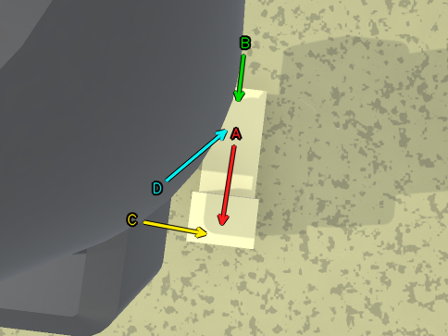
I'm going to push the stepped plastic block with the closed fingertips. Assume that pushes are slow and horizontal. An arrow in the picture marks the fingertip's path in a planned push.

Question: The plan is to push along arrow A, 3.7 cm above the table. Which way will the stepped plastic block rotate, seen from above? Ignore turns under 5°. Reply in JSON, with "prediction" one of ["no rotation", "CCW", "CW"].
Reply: {"prediction": "no rotation"}
